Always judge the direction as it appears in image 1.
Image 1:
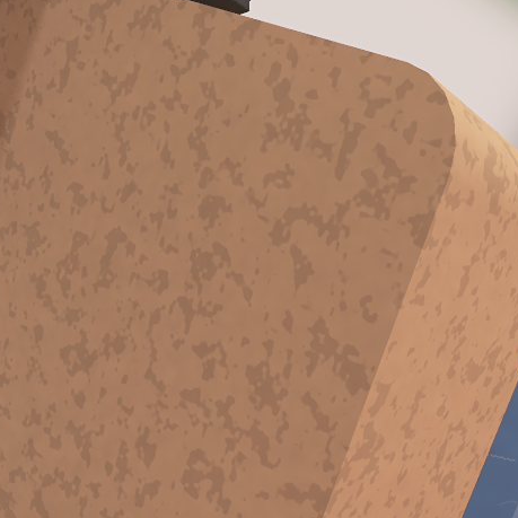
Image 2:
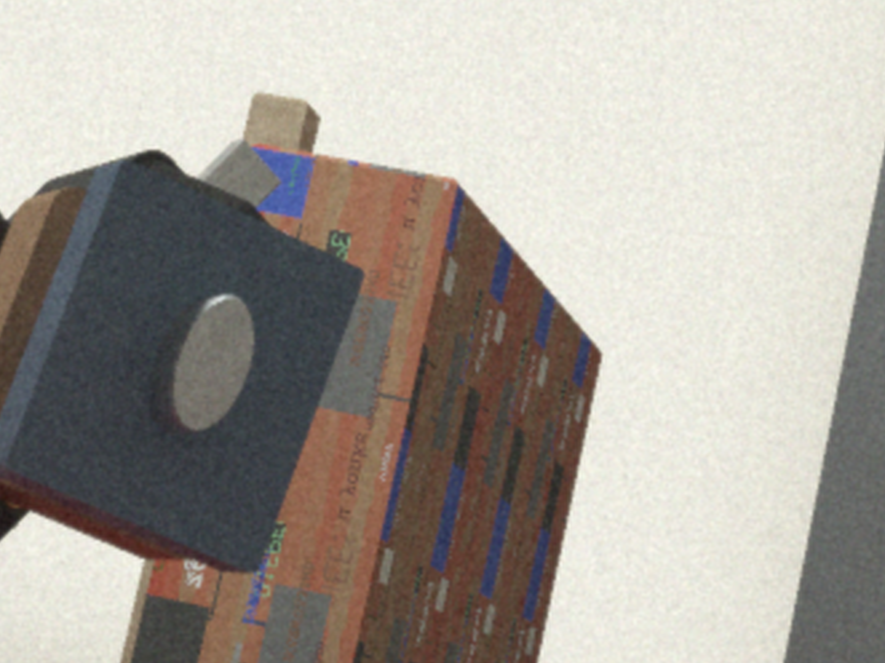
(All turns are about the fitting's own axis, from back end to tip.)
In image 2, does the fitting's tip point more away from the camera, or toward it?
toward

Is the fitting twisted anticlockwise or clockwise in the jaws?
clockwise
